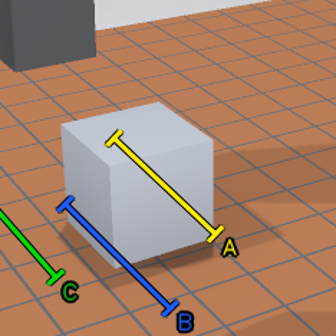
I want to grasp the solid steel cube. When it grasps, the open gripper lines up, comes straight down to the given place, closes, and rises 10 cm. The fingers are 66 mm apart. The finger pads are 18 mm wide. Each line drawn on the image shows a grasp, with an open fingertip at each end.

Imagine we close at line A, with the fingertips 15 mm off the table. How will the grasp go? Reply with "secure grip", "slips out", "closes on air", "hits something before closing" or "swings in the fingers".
secure grip
